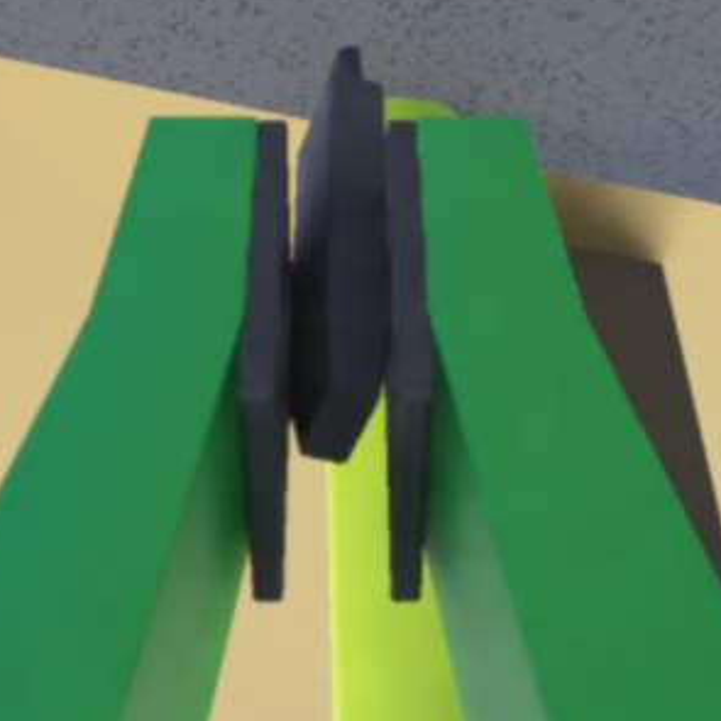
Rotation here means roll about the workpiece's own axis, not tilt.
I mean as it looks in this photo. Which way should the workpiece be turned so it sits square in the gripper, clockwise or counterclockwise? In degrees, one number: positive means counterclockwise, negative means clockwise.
19

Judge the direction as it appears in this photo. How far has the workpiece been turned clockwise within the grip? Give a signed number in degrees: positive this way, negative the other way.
19

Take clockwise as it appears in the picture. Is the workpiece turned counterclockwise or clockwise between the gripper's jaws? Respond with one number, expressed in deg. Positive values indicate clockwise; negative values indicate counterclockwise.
19
